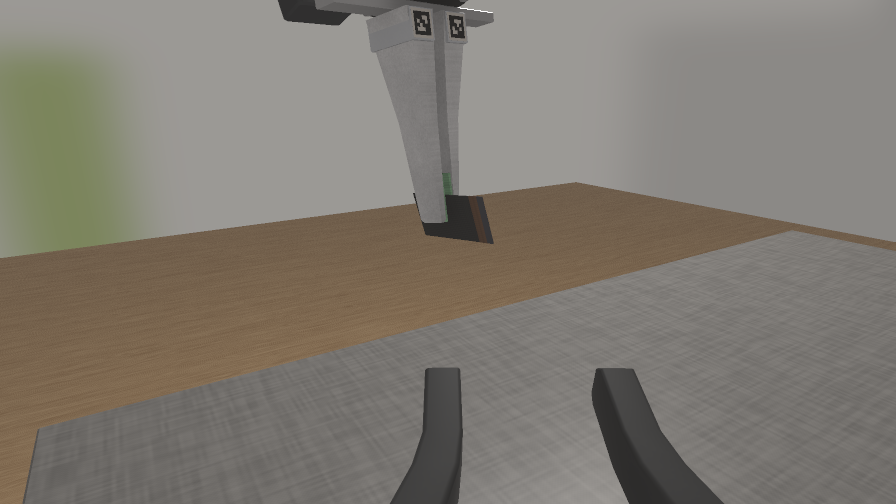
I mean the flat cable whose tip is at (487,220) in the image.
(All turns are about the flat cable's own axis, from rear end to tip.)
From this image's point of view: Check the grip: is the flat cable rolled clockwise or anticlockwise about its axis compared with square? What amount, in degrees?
16° anticlockwise
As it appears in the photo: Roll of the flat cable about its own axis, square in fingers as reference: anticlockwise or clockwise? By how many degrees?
16° anticlockwise
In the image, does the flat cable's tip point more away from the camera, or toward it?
toward
